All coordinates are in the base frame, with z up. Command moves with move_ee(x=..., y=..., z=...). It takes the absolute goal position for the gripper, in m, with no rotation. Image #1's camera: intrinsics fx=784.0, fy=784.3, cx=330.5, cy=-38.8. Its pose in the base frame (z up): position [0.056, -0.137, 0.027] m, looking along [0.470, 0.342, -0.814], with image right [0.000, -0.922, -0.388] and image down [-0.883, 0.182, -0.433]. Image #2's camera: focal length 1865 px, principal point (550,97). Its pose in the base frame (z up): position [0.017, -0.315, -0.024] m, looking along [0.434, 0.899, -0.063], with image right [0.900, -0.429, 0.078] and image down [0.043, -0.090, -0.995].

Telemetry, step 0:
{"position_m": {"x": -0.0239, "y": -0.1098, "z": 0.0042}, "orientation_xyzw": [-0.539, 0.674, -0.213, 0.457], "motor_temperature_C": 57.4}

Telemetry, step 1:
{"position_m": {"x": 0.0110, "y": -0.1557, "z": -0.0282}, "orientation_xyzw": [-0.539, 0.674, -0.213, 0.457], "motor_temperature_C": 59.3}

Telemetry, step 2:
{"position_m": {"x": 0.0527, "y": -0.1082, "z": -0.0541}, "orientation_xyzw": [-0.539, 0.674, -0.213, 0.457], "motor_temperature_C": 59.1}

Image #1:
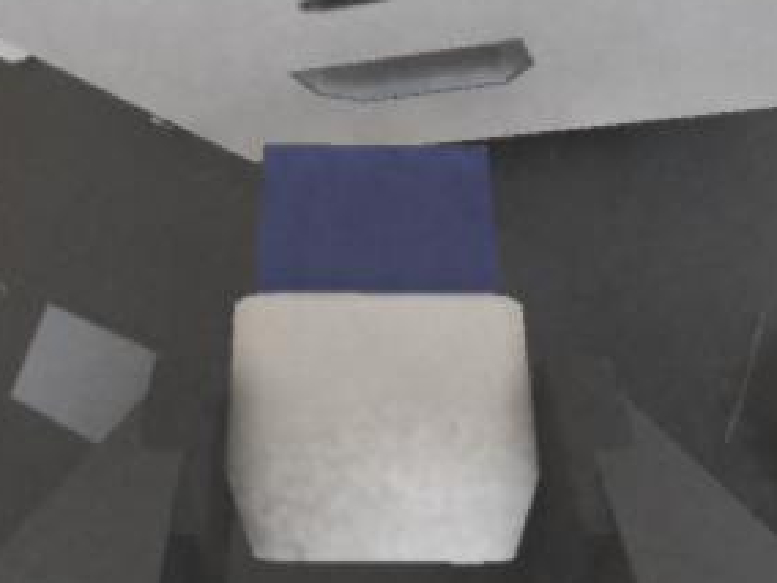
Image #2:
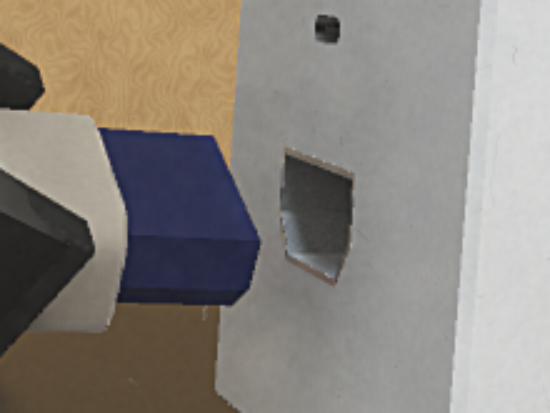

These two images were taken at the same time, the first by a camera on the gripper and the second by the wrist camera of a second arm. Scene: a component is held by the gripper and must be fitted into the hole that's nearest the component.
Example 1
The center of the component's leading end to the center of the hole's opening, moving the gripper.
move_ee(x=0.0608, y=-0.1144, z=-0.0518)
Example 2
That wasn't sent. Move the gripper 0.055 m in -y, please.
move_ee(x=0.0527, y=-0.1632, z=-0.0541)
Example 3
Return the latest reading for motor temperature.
59.1 C
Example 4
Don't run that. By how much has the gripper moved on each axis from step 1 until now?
{"x": 0.0417, "y": 0.0475, "z": -0.0259}
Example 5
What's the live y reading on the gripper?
-0.1082
